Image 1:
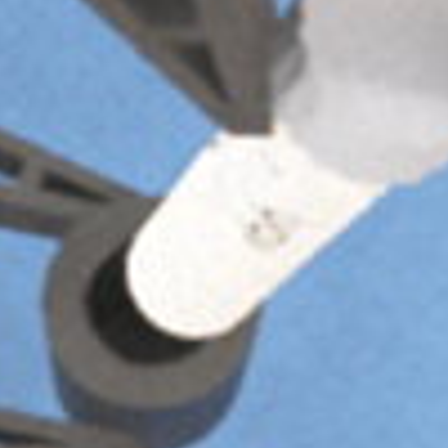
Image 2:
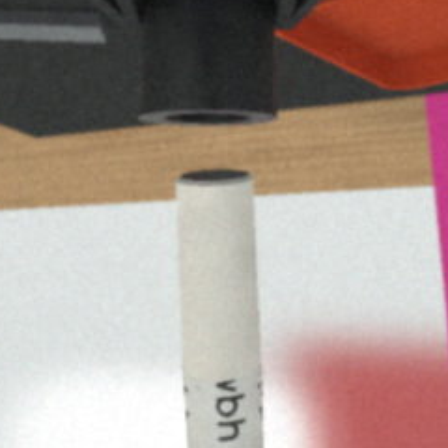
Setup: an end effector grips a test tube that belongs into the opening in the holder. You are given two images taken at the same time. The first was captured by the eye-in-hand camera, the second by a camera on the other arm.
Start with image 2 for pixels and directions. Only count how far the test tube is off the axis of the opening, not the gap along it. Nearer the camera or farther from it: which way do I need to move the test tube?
Nearer the camera.

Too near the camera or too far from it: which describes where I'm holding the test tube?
Too far from it.

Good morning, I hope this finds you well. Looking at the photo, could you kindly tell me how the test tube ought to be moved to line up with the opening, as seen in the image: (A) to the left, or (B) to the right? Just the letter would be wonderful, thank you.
A

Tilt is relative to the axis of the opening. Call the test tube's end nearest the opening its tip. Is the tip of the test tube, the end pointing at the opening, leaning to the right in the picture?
No

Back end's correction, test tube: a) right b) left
b

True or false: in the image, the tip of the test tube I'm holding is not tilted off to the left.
False

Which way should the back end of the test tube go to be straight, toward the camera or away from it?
Toward the camera, by 11°.

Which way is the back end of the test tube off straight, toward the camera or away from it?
Away from the camera, by 11°.
